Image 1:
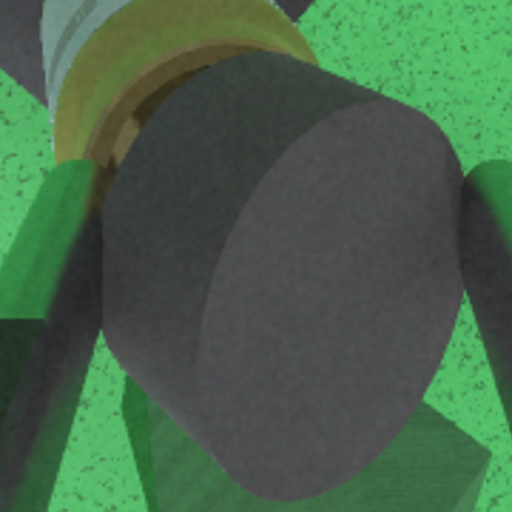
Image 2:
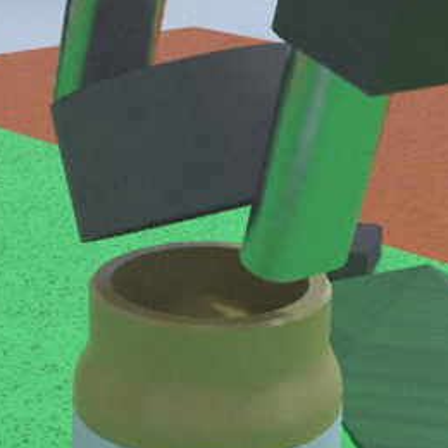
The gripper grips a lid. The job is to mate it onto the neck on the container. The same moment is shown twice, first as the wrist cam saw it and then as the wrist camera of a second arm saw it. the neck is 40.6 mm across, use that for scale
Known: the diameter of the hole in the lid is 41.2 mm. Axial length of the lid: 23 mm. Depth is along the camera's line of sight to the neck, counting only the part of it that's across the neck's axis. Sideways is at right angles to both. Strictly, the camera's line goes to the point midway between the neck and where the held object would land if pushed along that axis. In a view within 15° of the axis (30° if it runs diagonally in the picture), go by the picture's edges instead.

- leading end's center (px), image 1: (235, 216)
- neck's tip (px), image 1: (218, 176)
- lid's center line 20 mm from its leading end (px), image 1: (335, 282)
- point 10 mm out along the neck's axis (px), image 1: (233, 209)
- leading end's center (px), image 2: (211, 211)
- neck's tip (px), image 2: (210, 279)
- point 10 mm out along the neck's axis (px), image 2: (211, 222)
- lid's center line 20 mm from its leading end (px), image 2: (183, 94)
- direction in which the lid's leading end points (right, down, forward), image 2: [0.23, 0.97, -0.07]
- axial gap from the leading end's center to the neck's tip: 0.0119 m
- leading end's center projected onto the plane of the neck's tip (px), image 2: (210, 279)
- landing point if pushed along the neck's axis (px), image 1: (217, 176)
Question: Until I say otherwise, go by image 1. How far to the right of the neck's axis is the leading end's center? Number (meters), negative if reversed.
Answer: -0.0001
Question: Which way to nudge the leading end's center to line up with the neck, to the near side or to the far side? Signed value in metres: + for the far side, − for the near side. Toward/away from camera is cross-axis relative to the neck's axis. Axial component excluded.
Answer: 0.0001
